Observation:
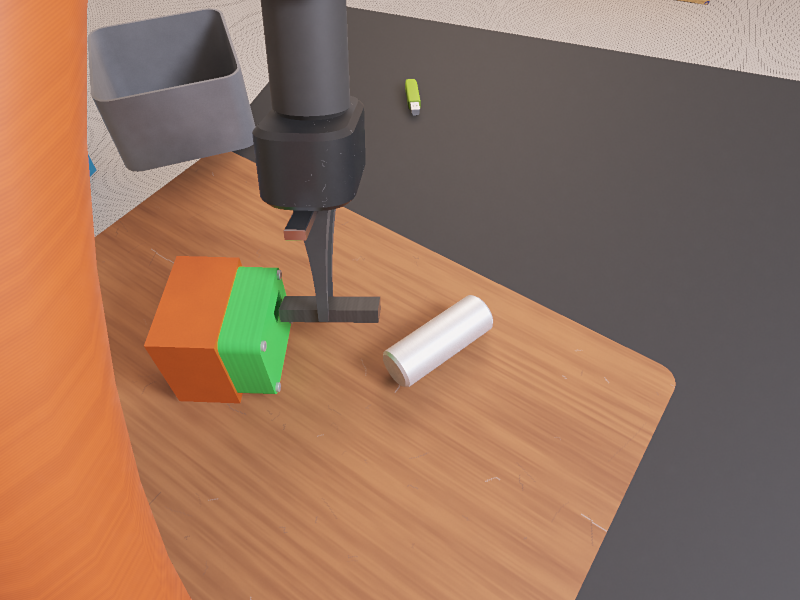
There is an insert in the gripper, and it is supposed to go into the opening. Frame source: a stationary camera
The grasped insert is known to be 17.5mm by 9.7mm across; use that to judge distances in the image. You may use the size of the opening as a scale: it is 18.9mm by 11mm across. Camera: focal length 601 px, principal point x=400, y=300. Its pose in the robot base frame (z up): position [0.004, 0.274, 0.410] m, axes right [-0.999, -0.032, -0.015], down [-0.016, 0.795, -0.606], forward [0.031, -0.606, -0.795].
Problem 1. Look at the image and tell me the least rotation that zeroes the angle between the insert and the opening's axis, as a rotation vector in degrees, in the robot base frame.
[0, -2, 0]

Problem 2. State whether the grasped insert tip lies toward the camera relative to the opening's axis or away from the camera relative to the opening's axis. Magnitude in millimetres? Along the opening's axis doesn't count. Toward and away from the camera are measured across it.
Can't tell exactly from this view: probably between 7 mm toward and 5 mm away. A closer look or another angle would help.

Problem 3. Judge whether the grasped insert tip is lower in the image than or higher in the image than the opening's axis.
lower

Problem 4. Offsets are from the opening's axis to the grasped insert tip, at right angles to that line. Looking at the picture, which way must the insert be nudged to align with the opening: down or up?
Up

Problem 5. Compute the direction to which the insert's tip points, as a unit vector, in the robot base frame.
[1.00, -0.02, -0.03]

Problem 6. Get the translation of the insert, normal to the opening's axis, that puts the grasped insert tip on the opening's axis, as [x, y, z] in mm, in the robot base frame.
[0.0, -0.1, 2.2]

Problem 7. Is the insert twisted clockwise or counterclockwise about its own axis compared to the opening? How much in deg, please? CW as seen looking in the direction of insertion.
clockwise, 21°
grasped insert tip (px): x=282, y=308
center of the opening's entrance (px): x=277, y=306
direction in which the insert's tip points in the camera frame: [-1.00, -0.01, 0.07]
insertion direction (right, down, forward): [-1.00, -0.03, 0.04]
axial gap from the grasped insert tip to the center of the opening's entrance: 3 mm
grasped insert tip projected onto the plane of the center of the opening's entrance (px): x=278, y=308
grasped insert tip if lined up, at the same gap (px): x=282, y=306
